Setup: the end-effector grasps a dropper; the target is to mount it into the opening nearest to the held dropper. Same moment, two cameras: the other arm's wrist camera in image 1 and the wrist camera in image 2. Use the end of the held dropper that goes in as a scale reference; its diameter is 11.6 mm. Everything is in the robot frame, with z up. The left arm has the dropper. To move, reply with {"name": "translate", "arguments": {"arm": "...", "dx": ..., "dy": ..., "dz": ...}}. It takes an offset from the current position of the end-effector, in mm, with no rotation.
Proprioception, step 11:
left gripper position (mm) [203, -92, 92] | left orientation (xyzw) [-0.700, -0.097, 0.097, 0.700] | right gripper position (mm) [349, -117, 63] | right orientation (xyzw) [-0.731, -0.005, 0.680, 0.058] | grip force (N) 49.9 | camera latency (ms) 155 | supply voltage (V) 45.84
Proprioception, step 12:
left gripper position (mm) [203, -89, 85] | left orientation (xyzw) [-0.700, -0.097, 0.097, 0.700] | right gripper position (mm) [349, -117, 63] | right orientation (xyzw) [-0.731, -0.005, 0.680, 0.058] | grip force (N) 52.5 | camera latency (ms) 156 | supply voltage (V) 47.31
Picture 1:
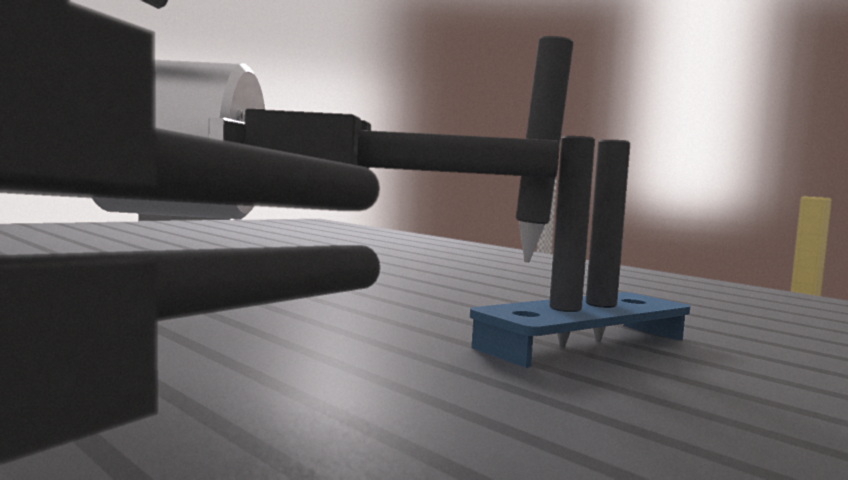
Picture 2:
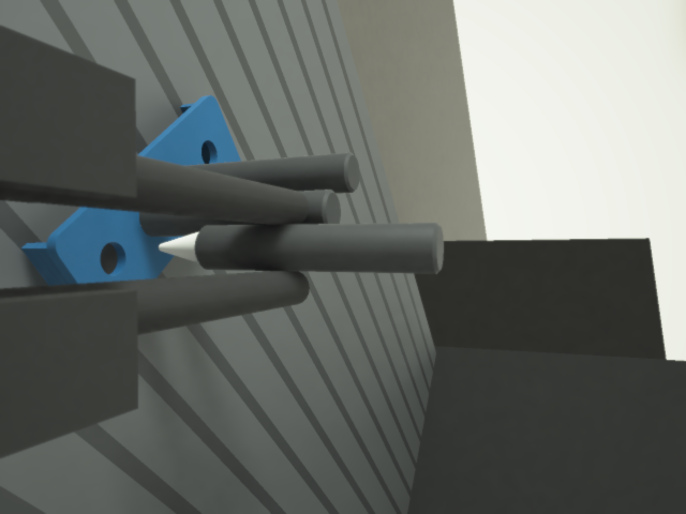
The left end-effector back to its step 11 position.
{"name": "translate", "arguments": {"arm": "left", "dx": 0, "dy": -3, "dz": 7}}
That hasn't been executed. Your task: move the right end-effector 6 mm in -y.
{"name": "translate", "arguments": {"arm": "right", "dx": 0, "dy": -6, "dz": 0}}
